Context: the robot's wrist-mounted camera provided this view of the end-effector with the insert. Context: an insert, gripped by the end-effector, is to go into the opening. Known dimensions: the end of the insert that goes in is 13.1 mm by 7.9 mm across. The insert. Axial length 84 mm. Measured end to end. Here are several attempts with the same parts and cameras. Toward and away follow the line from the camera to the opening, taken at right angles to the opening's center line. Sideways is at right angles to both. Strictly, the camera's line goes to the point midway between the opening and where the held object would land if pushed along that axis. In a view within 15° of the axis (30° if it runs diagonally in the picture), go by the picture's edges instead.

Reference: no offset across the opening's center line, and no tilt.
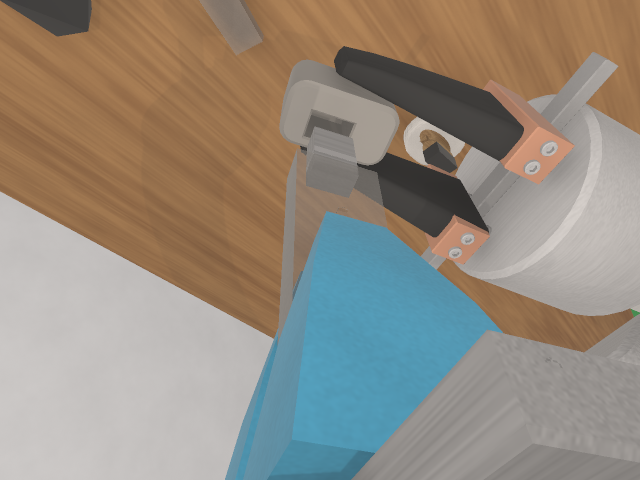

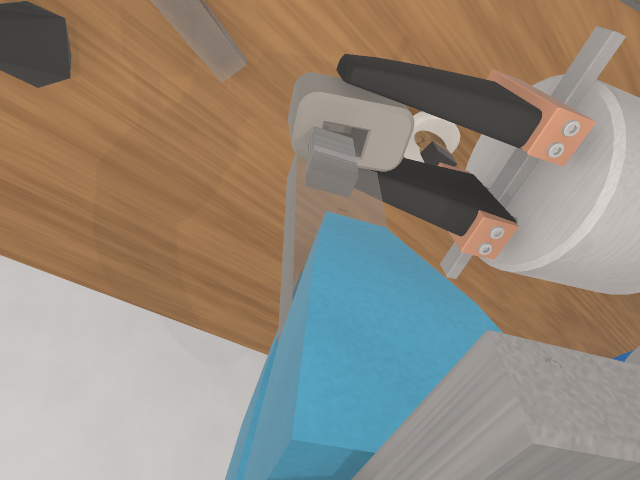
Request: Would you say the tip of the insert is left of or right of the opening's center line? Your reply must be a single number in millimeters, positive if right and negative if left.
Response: -4.4

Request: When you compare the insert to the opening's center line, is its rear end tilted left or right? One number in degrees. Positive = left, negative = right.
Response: 6

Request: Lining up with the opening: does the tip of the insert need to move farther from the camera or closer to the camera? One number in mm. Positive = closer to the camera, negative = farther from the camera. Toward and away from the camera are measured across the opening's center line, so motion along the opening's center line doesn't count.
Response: -1.7

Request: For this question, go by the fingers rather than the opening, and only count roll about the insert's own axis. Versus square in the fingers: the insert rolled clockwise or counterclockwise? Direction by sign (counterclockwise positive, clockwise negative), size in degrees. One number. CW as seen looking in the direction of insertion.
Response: 0
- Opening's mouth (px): (343, 141)

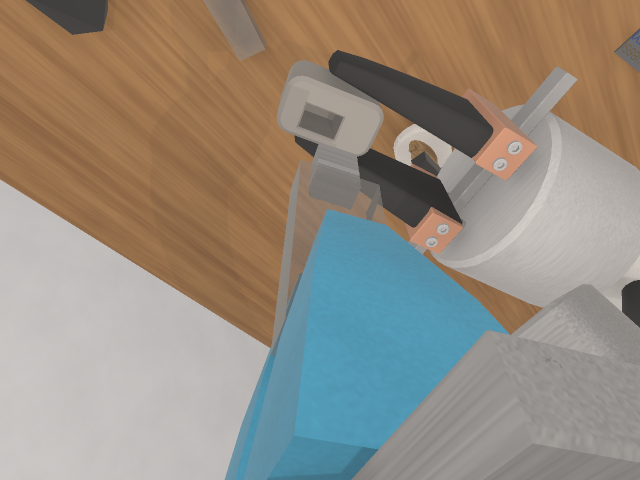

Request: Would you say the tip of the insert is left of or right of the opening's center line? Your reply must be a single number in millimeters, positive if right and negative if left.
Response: 4.4

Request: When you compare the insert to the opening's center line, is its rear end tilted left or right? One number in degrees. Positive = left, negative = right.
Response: 1

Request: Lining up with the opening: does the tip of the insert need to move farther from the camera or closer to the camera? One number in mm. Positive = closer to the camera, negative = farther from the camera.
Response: 1.9

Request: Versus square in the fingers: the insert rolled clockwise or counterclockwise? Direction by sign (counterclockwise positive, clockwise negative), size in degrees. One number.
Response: 0
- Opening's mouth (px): (320, 122)

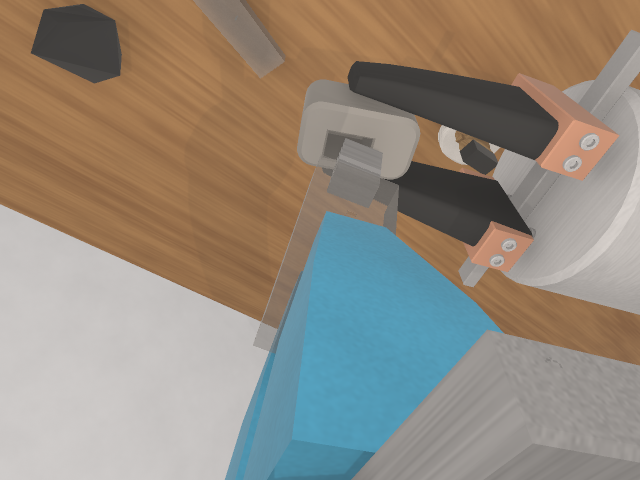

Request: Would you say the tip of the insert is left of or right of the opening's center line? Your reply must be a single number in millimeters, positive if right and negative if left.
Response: 3.8

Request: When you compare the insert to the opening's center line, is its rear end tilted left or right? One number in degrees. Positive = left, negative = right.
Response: 7

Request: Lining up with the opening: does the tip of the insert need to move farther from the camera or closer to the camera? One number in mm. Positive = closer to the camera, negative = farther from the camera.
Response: 1.2

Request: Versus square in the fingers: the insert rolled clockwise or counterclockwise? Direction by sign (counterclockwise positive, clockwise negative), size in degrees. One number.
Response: 0
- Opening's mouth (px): (347, 149)

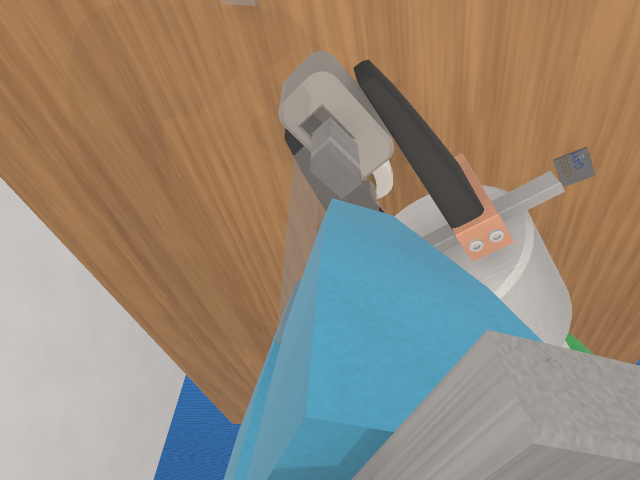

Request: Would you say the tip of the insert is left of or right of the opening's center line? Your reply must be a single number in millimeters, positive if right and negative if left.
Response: 2.7

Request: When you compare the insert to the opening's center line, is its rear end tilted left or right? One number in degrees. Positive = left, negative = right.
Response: 2

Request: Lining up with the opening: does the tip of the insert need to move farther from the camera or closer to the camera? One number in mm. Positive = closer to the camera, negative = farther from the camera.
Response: 1.0

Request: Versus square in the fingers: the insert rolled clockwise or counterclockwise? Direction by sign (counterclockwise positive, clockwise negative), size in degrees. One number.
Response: -27
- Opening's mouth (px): (326, 132)

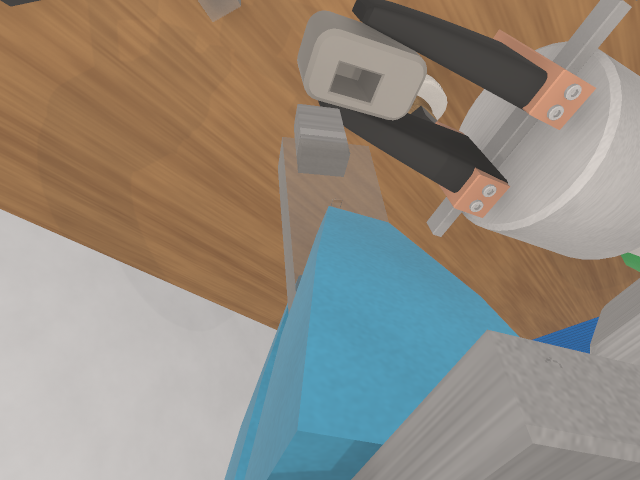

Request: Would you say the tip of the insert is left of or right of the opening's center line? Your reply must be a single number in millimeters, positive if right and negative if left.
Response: -15.6

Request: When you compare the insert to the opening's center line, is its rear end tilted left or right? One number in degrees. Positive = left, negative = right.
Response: 4

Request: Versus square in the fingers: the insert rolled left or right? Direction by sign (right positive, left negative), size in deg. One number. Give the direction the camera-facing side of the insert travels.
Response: -9
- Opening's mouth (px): (355, 84)

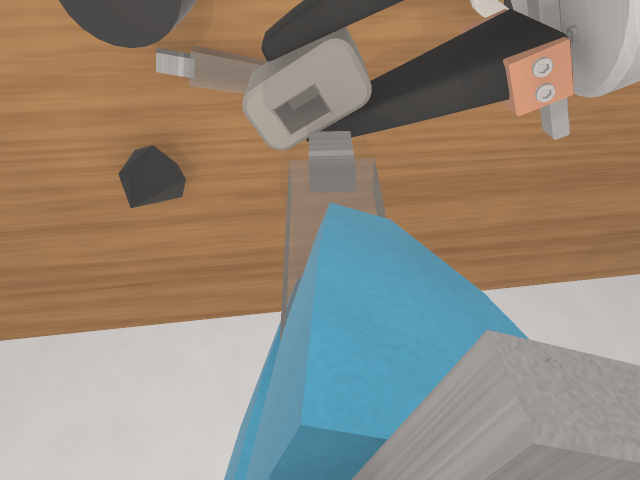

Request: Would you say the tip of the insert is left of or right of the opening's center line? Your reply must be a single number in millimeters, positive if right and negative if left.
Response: 8.8

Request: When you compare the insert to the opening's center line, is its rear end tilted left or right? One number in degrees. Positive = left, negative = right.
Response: 0

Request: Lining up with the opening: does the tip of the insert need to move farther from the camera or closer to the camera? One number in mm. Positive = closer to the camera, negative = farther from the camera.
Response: 9.4

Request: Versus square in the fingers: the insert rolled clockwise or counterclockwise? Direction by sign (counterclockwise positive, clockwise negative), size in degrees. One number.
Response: 20
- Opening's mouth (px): (302, 111)

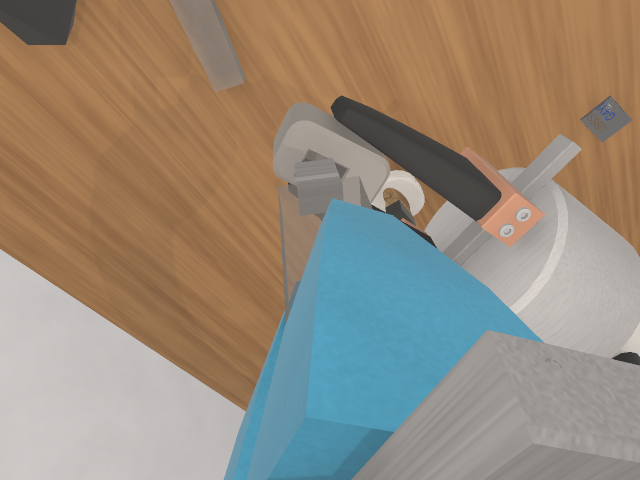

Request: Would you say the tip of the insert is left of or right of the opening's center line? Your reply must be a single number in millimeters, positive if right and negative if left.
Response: -2.4

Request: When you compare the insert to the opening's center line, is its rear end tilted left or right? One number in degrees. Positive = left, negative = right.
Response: -2

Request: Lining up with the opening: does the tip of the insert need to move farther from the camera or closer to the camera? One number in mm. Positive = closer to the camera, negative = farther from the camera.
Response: -1.7

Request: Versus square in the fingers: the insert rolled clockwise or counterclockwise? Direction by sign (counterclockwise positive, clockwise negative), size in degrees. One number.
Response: 24
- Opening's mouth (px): (321, 172)
